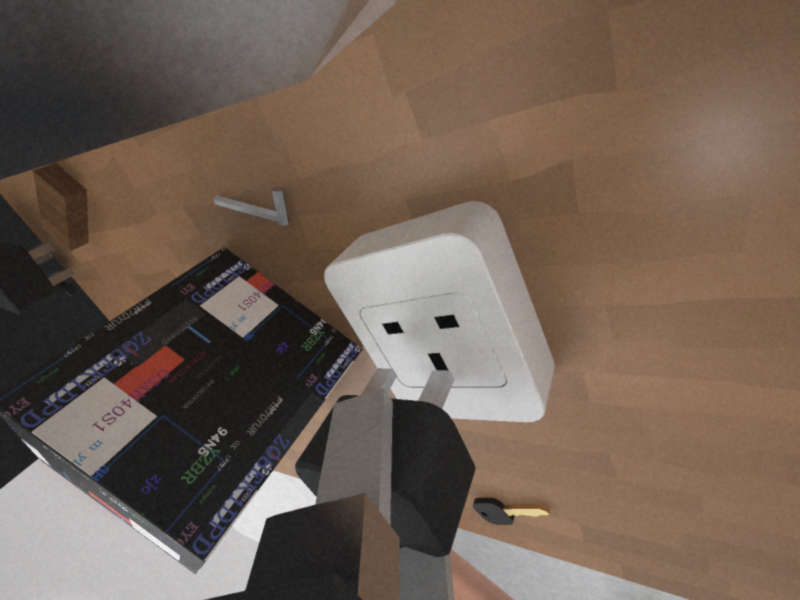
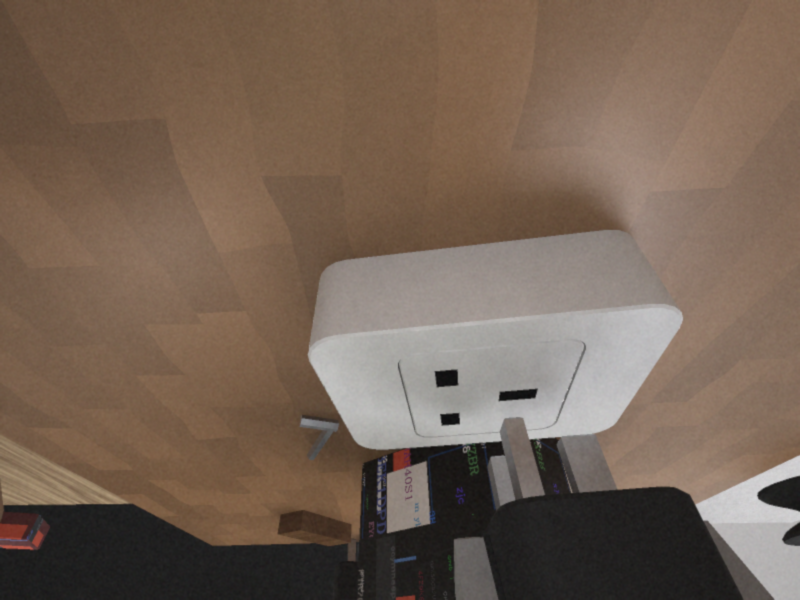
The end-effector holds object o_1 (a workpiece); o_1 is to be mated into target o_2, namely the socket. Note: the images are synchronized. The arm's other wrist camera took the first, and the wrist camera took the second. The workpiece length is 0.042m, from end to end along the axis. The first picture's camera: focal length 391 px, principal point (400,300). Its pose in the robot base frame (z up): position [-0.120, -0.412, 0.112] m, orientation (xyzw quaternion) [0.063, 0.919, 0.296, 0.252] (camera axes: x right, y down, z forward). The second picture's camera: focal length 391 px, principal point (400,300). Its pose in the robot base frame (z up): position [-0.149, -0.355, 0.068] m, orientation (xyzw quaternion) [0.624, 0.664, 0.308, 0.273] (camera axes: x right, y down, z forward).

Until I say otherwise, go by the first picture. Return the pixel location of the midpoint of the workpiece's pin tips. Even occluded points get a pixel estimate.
(424,392)

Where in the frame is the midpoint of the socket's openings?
(429,346)

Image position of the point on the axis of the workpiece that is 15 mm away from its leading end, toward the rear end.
(407,428)

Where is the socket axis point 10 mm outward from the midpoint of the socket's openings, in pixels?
(418,366)

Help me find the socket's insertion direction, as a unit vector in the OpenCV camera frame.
[0.43, -0.58, 0.70]

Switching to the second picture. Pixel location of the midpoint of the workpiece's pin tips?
(543,439)

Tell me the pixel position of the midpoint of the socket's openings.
(487,397)

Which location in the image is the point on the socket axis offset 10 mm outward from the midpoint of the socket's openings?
(494,437)

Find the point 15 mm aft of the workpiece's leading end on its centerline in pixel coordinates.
(564,510)

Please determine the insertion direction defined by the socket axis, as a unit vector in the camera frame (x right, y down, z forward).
[-0.02, -0.75, 0.66]

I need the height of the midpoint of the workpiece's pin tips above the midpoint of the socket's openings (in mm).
10

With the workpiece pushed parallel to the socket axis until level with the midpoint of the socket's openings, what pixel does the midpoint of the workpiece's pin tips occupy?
(532,399)

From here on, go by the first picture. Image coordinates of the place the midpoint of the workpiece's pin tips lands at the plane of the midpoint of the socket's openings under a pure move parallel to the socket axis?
(435,371)

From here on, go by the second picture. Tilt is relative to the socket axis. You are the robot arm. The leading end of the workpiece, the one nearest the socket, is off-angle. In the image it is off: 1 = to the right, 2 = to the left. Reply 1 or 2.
2

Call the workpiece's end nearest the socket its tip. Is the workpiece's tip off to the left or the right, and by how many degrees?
The left, 2°

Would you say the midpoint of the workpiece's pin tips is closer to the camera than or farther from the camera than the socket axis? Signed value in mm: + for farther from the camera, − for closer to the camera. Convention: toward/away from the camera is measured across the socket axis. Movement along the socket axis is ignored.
5

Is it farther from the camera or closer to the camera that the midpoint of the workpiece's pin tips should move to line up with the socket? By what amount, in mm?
5 mm closer

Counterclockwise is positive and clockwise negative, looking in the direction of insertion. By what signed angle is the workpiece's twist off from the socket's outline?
-5°

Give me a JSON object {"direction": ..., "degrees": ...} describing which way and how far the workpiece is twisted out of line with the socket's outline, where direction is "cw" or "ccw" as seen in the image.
{"direction": "cw", "degrees": 5}
